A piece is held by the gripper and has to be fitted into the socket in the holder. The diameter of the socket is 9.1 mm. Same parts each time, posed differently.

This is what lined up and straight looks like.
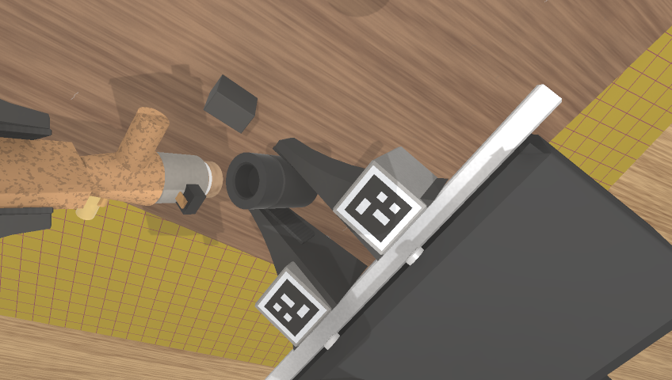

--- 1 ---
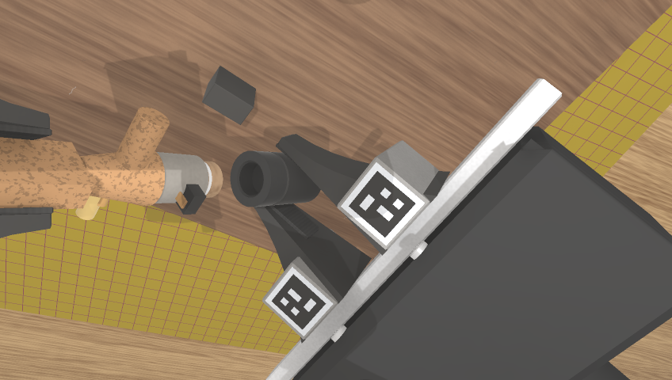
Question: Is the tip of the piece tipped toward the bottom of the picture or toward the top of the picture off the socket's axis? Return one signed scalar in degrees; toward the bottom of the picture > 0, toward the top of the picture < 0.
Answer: 2.3
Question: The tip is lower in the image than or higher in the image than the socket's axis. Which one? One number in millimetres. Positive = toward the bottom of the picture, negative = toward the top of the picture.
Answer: 0.0
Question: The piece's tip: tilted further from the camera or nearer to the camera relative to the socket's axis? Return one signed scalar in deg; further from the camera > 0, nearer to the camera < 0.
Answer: -0.1
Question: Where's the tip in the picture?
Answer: (211, 179)

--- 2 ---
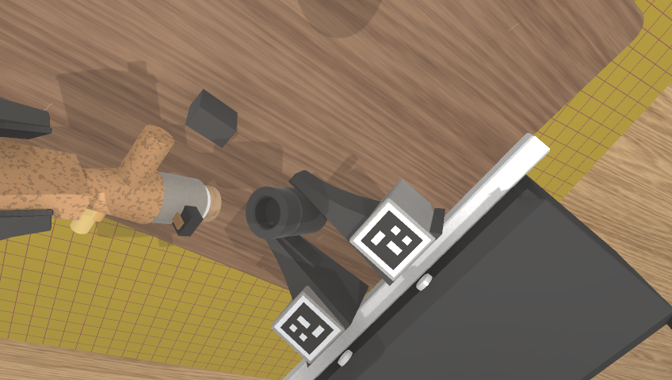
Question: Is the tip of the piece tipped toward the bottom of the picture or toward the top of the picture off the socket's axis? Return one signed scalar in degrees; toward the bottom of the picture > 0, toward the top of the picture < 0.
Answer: 7.0
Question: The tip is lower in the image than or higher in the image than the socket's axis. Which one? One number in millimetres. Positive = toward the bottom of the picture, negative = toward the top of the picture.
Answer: -2.8
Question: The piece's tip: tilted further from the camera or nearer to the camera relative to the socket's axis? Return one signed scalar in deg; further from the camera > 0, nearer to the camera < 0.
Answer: -4.8
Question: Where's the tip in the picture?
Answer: (209, 204)

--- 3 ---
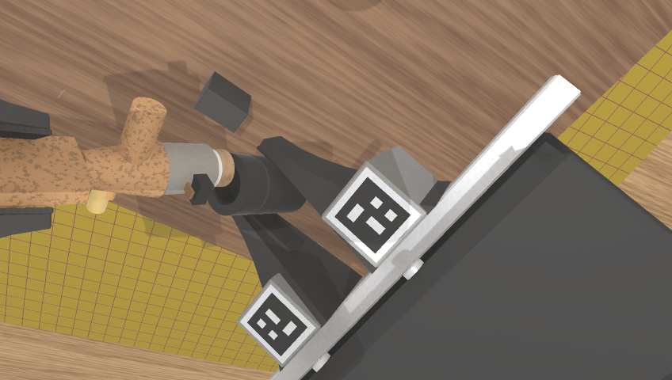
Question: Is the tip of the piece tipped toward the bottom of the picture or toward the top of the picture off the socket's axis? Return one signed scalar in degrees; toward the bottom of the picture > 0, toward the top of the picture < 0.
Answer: -3.5
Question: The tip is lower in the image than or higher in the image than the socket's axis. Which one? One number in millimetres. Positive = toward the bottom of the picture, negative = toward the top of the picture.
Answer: -3.8
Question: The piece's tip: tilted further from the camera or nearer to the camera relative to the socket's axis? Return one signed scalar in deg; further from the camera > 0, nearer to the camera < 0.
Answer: -7.3
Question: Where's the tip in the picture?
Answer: (224, 168)

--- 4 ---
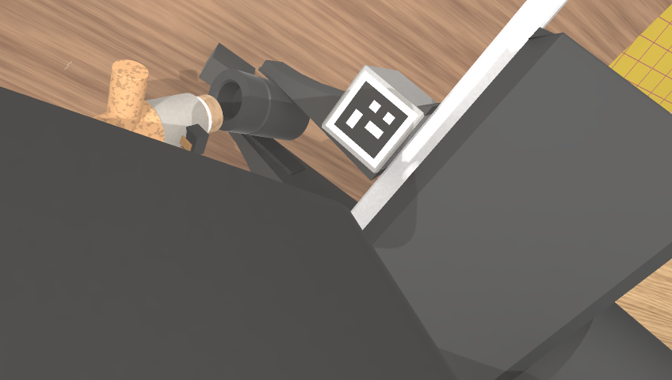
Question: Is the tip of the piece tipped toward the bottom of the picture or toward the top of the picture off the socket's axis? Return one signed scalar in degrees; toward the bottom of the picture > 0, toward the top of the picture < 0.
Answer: -19.3
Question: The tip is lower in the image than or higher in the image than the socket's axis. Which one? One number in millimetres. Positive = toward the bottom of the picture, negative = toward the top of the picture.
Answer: 3.9
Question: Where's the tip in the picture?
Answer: (211, 112)

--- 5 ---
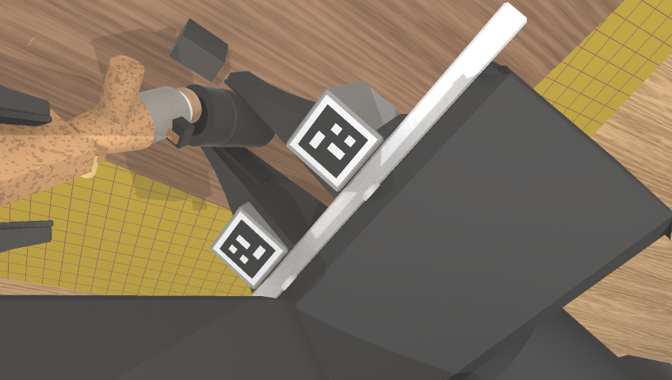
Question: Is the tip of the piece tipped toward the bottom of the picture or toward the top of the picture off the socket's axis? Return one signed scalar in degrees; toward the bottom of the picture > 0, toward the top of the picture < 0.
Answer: -16.6
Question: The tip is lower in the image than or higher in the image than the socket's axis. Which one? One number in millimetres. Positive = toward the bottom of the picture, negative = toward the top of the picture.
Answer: -2.4
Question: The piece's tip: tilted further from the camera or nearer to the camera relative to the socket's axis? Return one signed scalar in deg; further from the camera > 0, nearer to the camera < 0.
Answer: 8.7
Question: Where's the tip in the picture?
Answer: (187, 105)

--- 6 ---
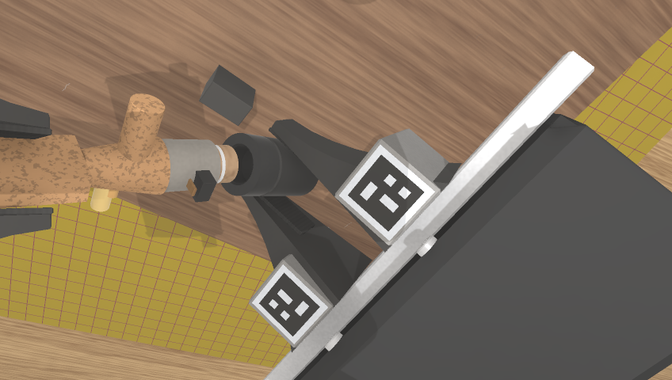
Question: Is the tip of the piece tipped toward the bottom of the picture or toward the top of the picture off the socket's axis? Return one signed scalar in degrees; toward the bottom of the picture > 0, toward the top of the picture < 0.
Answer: -5.2
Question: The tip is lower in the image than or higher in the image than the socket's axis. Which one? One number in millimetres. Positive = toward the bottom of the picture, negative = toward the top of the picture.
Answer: 0.0
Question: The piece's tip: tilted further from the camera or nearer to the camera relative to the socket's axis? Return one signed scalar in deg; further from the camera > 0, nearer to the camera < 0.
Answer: -9.9
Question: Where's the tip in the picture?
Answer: (228, 163)

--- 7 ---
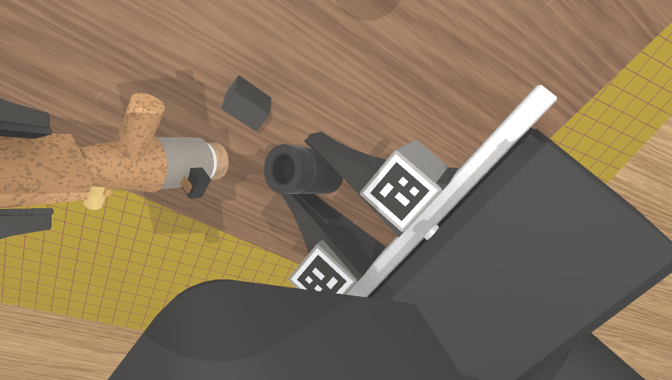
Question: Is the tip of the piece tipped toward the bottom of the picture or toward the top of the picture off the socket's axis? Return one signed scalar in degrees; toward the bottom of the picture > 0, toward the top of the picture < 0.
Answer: -5.6
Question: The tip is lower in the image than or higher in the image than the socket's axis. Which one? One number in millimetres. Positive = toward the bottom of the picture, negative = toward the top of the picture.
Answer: -0.8
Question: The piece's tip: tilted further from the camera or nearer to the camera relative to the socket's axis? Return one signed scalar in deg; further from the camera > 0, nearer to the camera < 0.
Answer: -3.2
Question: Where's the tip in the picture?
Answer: (217, 161)
